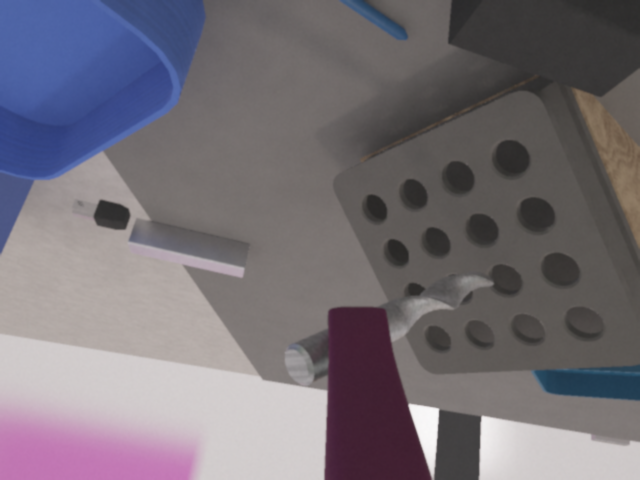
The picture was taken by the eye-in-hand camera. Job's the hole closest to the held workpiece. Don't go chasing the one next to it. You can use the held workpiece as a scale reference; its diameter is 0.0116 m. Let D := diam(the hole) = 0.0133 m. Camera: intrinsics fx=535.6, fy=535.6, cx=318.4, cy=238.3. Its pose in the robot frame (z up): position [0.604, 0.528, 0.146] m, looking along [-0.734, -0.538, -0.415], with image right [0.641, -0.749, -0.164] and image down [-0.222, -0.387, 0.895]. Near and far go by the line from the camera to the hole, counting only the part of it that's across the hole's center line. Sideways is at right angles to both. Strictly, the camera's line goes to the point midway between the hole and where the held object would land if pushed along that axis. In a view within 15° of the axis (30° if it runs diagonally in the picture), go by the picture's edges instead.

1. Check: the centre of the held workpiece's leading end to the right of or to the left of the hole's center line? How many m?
Left, 0.0070 m

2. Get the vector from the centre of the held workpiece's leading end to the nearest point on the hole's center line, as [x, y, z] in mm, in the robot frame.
[3.0, -4.8, 4.3]

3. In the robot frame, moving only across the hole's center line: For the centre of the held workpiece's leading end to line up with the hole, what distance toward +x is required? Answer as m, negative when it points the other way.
0.0030

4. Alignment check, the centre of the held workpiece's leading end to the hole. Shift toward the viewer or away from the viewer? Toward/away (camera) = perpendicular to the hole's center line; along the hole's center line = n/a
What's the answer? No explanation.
Away

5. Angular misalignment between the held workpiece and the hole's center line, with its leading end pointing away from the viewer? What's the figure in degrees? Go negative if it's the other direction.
5.4

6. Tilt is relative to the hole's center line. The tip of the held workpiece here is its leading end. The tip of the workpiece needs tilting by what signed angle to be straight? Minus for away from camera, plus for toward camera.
+5.4°
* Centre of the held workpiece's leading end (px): [479, 278]
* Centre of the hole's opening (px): [504, 280]
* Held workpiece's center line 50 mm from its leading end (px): [395, 319]
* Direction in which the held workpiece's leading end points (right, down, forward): [0.73, -0.20, 0.65]
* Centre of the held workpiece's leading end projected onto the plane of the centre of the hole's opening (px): [490, 267]
